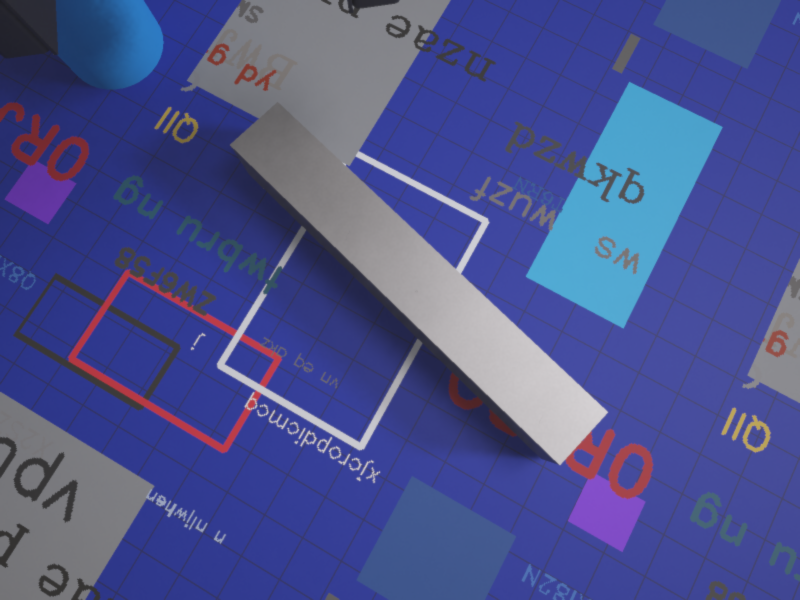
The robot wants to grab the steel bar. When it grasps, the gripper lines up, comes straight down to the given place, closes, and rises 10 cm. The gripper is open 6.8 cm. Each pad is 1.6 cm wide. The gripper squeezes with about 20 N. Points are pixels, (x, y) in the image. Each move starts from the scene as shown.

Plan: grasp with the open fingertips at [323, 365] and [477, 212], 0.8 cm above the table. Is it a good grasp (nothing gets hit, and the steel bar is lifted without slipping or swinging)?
Yes.

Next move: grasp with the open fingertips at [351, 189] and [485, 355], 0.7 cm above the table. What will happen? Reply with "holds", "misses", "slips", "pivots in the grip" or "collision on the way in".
collision on the way in

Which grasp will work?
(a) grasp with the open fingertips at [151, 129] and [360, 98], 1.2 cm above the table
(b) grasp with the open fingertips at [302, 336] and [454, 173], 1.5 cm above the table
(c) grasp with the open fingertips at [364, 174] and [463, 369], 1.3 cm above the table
(b)

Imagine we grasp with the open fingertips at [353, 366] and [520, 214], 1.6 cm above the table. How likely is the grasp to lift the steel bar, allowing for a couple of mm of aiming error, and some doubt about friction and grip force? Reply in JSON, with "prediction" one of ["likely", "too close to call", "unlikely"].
{"prediction": "likely"}

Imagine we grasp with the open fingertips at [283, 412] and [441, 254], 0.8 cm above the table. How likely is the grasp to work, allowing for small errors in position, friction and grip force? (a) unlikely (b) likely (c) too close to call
b

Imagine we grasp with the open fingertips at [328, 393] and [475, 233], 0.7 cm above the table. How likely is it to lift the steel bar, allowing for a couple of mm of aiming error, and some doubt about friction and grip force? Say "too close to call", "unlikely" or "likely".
likely
